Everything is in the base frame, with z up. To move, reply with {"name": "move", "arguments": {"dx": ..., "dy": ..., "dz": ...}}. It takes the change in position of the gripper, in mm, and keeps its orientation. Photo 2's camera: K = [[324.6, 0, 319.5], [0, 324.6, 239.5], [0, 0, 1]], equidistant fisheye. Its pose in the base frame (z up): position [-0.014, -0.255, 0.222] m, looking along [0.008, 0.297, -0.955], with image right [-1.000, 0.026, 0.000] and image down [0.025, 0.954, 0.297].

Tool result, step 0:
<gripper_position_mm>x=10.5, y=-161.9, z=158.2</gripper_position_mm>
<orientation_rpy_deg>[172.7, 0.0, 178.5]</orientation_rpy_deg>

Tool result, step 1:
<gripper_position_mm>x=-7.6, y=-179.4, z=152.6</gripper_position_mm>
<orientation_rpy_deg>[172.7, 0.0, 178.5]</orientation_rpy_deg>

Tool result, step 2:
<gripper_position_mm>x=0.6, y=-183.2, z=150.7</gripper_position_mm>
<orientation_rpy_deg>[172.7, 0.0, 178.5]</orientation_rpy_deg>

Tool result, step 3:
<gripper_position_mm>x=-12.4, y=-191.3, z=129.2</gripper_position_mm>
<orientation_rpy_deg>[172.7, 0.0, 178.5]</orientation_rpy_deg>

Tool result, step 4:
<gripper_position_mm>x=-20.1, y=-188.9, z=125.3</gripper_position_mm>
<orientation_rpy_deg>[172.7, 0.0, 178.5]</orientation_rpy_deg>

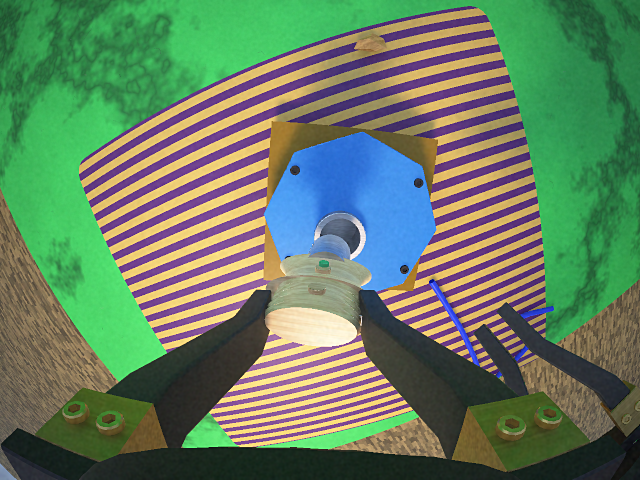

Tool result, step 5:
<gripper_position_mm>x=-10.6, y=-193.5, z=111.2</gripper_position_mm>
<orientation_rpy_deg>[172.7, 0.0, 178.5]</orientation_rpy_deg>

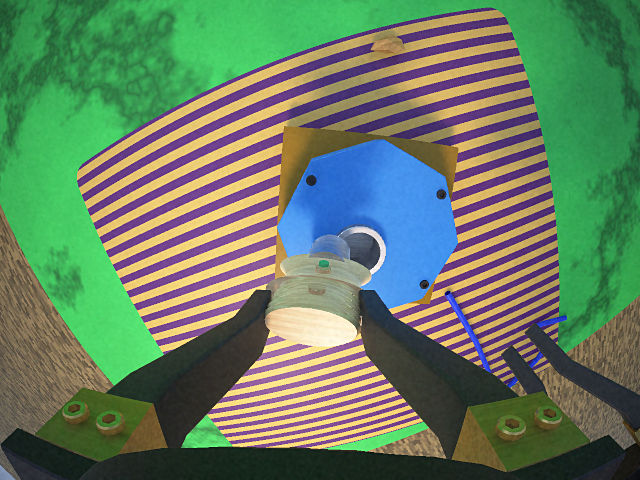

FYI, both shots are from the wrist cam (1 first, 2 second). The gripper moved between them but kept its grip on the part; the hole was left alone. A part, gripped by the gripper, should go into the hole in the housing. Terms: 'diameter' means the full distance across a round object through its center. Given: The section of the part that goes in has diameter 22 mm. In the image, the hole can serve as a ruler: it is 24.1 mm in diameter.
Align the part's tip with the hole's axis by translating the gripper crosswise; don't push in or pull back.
{"name": "move", "arguments": {"dx": -15.9, "dy": 1.2, "dz": 0.0}}
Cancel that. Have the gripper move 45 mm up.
{"name": "move", "arguments": {"dx": 0.0, "dy": 0.0, "dz": 45.0}}
